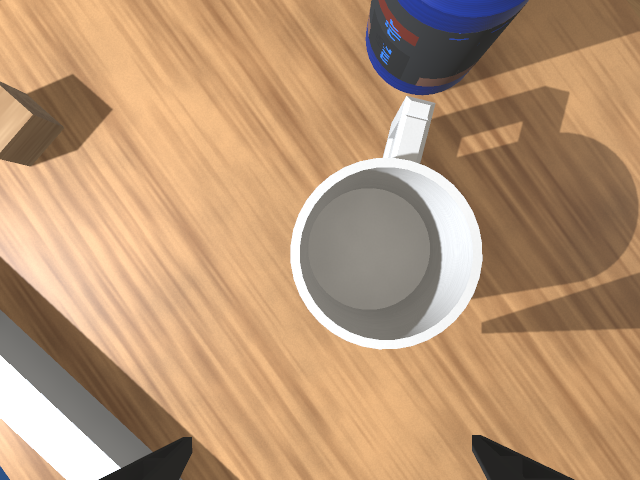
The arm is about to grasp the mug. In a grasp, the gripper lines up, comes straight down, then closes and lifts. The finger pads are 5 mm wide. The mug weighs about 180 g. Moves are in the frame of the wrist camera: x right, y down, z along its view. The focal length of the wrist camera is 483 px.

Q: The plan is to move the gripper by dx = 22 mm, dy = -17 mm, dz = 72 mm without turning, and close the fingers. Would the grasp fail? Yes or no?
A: Yes

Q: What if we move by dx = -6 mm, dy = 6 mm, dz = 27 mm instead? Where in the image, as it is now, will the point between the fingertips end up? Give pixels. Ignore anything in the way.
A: (313, 430)

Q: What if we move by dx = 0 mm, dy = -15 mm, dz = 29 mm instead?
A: (329, 371)

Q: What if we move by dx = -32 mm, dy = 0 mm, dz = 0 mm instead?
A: (232, 443)

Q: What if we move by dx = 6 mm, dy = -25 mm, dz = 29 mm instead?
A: (344, 345)
